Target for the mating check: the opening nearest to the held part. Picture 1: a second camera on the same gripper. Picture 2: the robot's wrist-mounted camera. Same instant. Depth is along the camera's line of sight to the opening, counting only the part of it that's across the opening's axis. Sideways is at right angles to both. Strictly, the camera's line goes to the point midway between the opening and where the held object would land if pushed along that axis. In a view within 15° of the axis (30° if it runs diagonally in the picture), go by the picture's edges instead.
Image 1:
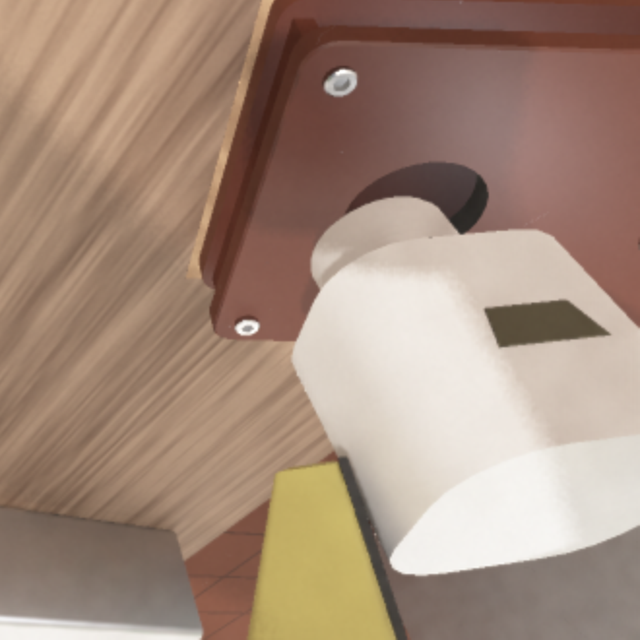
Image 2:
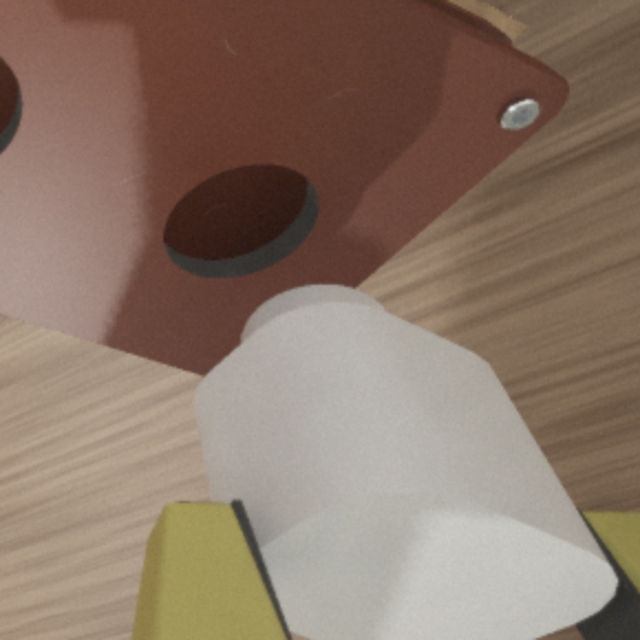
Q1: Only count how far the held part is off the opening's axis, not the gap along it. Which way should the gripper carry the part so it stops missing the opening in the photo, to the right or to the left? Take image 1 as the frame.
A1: It should carry it to the right.
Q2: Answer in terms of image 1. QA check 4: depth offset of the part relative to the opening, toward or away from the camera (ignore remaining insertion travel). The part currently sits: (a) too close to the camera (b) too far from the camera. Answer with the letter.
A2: a
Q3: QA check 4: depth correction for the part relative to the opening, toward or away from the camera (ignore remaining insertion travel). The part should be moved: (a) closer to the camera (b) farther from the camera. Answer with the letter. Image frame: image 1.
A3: b
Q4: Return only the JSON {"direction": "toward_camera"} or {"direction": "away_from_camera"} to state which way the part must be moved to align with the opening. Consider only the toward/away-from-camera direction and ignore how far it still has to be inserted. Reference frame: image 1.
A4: {"direction": "away_from_camera"}
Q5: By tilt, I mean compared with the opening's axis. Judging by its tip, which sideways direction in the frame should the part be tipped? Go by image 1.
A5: Right
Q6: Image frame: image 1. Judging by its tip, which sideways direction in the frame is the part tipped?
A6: Left
